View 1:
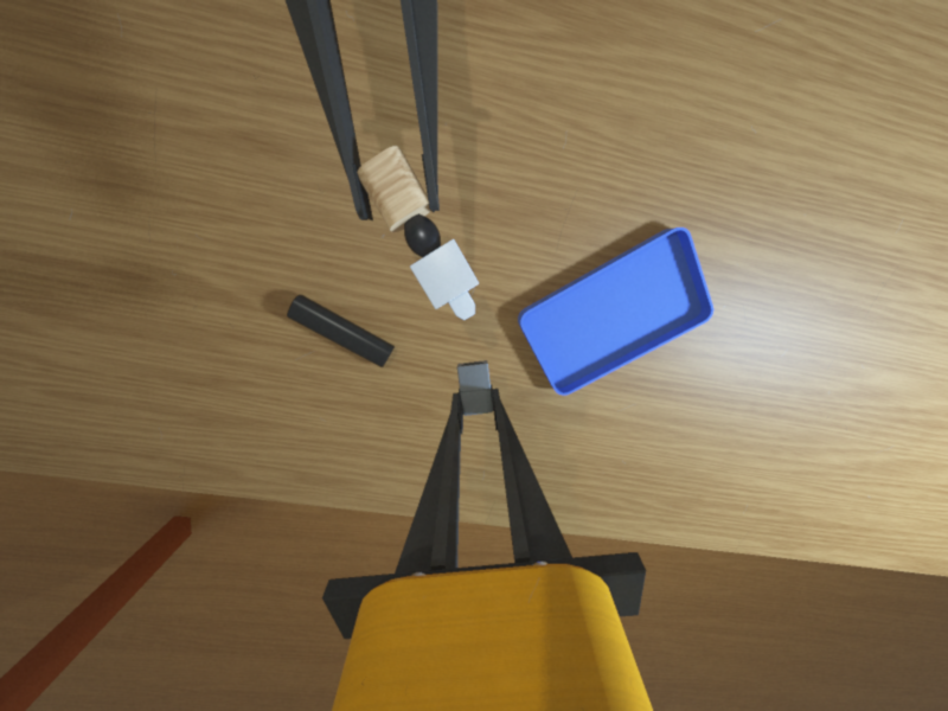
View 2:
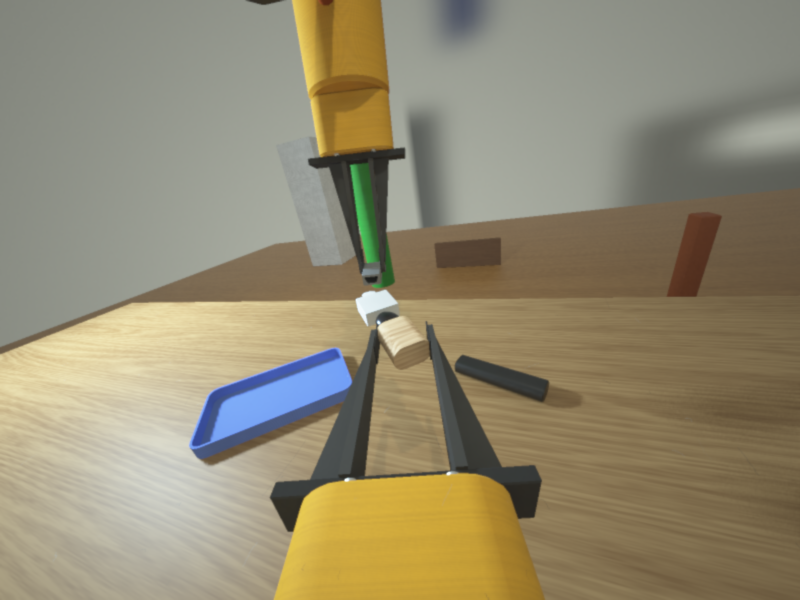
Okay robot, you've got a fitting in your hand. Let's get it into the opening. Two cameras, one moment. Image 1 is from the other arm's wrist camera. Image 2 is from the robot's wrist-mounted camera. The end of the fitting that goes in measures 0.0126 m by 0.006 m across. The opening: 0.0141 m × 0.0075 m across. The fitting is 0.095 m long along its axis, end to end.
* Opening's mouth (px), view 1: [472, 363]
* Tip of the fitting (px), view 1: [469, 316]
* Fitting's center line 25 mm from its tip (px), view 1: [447, 279]
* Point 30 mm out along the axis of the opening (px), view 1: [466, 314]
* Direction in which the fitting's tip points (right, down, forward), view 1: [0.51, 0.85, 0.16]
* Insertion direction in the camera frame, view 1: [0.12, 0.98, 0.16]
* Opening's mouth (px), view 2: [371, 279]
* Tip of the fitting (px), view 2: [367, 293]
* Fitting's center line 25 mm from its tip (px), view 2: [376, 306]
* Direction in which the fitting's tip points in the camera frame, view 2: [-0.41, -0.44, 0.80]
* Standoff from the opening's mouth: 28.2 mm
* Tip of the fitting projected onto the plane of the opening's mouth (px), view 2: [369, 279]
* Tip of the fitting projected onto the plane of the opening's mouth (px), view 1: [475, 363]
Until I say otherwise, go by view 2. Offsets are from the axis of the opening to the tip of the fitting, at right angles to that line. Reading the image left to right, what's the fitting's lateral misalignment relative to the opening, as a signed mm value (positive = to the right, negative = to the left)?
-1.8 mm
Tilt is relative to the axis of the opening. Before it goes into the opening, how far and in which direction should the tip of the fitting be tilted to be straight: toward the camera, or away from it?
9° toward the camera
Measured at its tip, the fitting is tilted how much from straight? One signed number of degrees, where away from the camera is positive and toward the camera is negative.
+9°
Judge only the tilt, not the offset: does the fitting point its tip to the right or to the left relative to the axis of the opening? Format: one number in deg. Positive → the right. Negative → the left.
-22
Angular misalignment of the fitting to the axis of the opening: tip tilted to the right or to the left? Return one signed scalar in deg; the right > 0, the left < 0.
-22
